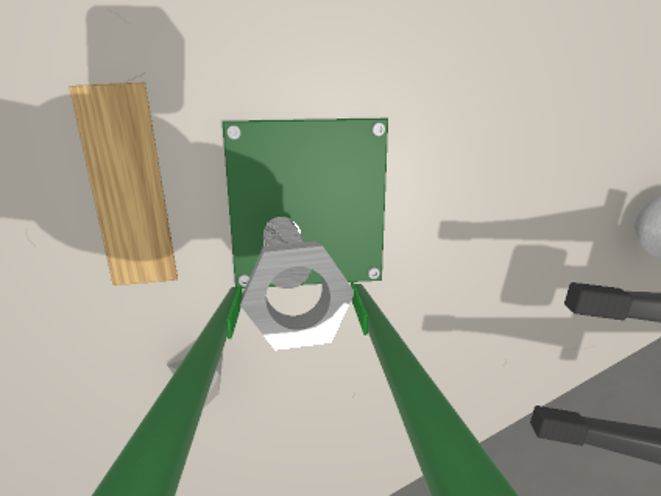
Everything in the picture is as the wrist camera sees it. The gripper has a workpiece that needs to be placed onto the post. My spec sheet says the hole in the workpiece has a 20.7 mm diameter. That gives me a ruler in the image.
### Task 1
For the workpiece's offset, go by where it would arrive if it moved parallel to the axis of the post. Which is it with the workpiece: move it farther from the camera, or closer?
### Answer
Move it closer to the camera, 2 mm.
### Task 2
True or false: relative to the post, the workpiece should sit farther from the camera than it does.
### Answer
False
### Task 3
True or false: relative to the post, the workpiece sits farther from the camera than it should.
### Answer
True
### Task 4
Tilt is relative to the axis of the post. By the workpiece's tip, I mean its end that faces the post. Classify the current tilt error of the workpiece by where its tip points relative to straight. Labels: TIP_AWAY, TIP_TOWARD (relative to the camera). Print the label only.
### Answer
TIP_AWAY
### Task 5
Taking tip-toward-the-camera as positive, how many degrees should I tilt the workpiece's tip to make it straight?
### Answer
8.6 degrees
